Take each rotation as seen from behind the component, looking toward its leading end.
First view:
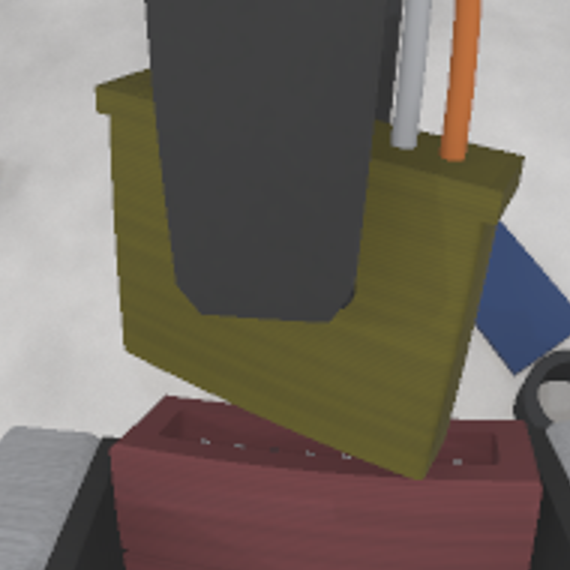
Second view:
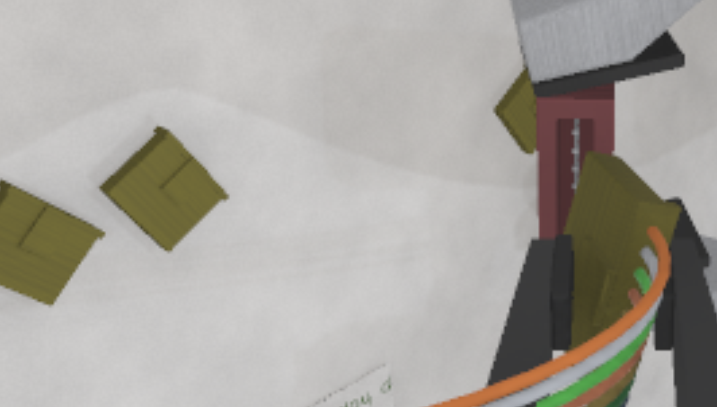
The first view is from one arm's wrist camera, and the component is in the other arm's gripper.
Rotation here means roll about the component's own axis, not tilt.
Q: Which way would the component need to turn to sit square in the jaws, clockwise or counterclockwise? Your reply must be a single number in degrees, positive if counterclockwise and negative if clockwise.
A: 17
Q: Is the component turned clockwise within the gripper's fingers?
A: yes
